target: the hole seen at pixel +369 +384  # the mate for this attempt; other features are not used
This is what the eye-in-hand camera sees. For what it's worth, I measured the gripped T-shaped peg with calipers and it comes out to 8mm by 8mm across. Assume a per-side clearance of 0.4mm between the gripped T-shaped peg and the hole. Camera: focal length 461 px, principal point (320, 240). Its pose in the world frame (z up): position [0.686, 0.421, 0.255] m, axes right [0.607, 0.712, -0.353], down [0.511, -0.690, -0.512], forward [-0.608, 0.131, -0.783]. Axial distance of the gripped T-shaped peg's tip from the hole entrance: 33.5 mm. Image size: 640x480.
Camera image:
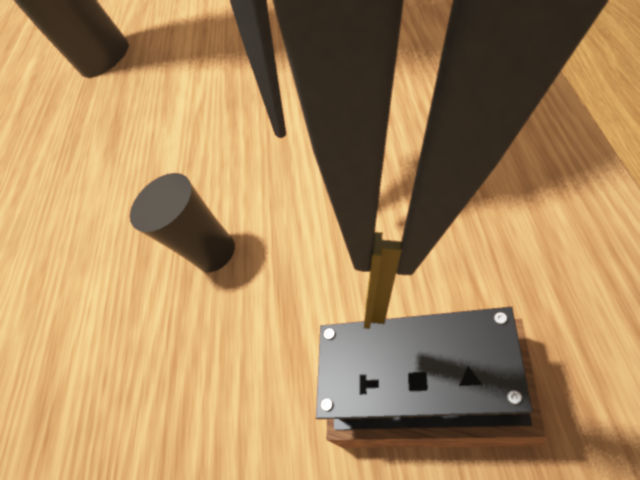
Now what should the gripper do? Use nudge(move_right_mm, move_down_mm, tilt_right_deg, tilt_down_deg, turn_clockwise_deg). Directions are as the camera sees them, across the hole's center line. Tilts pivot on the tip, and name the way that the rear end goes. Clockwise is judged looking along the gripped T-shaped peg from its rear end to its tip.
nudge(-12.3, 14.6, -19, -2, -4)
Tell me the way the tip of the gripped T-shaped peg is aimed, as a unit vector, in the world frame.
[-0.23, -0.23, -0.95]
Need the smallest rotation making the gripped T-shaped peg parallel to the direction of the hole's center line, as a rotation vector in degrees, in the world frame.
[13, -13, 0]
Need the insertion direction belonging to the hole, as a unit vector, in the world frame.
[0.00, 0.00, -1.00]
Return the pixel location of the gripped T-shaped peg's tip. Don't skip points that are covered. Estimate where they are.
(374, 320)
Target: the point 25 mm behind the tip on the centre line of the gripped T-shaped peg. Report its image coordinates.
(379, 292)
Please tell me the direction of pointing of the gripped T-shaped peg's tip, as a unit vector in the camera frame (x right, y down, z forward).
[0.04, 0.52, 0.85]
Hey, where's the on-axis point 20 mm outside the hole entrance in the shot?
(355, 370)
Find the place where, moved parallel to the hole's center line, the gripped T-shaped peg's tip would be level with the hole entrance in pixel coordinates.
(394, 348)
